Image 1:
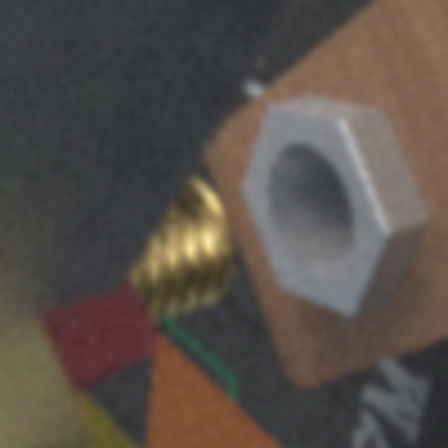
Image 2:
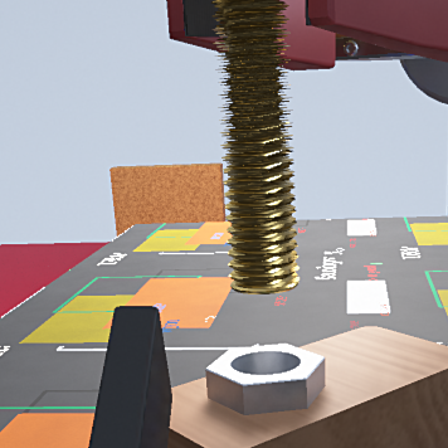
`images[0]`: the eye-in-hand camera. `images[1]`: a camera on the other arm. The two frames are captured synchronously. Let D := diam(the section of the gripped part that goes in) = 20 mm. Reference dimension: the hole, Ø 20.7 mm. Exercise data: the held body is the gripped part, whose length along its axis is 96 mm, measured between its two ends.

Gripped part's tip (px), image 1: [197, 236]
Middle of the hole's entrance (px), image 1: [309, 209]
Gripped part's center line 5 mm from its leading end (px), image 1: [169, 244]
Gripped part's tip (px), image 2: [264, 286]
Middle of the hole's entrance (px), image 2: [265, 362]
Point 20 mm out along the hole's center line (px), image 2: [262, 295]
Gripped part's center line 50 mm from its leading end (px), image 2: [255, 100]
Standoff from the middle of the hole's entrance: 22.5 mm
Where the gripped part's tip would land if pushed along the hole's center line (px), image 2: [268, 361]
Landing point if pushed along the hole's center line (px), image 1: [312, 204]

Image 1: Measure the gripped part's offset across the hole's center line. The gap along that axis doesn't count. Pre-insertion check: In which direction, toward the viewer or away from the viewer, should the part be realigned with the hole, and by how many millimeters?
Away from the viewer, 1.1 mm

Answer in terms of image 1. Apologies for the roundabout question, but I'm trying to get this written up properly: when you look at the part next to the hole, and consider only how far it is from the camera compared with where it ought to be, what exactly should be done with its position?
Move it farther from the camera

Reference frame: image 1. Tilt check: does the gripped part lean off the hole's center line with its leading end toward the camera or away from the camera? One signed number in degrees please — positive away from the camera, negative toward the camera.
0
